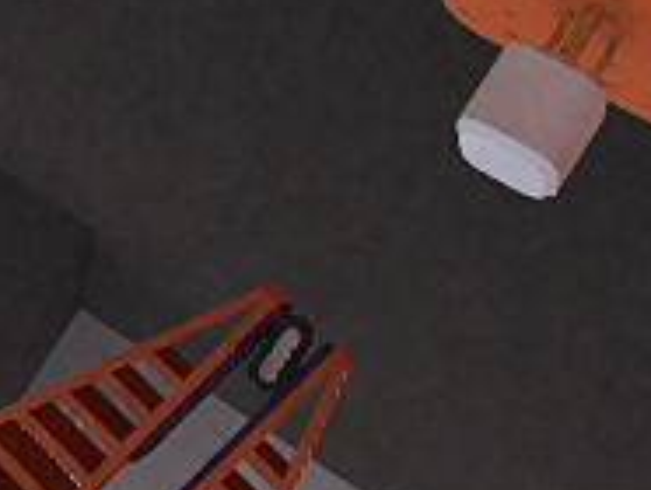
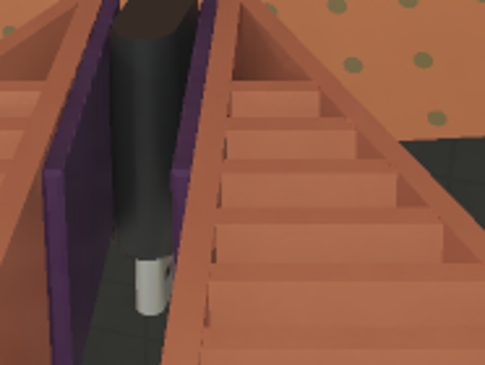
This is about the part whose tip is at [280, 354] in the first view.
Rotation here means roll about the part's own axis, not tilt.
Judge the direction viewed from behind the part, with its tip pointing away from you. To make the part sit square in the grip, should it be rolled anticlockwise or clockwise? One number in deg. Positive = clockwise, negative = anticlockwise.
-12
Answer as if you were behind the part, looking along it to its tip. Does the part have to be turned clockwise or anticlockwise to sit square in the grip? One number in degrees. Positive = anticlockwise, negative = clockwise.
12
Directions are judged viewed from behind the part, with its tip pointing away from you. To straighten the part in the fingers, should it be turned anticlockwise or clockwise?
anticlockwise
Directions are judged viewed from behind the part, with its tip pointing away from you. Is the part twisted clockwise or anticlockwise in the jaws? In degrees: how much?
12° clockwise
